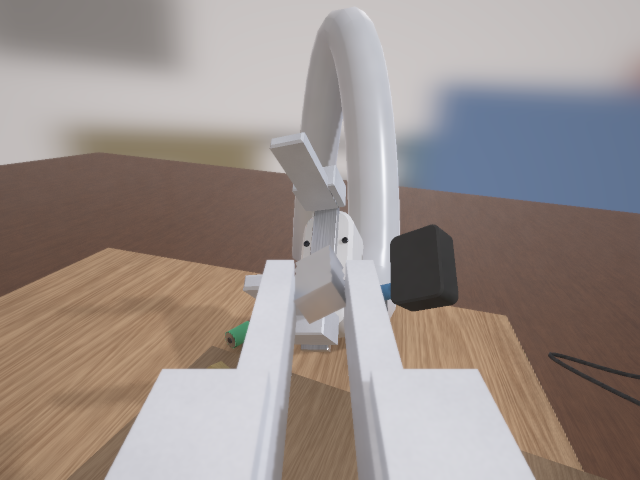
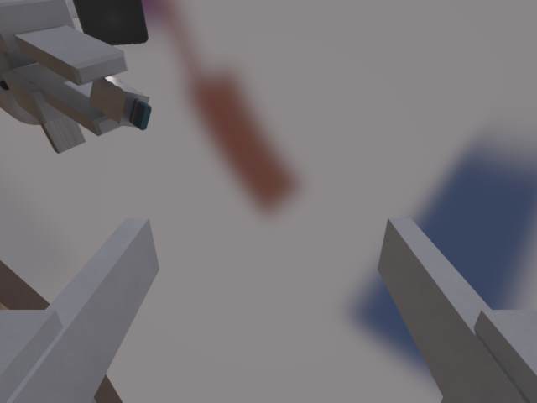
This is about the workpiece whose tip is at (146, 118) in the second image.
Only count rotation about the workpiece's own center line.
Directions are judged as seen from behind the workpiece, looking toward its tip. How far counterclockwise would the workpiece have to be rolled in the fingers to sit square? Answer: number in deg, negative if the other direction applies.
-30
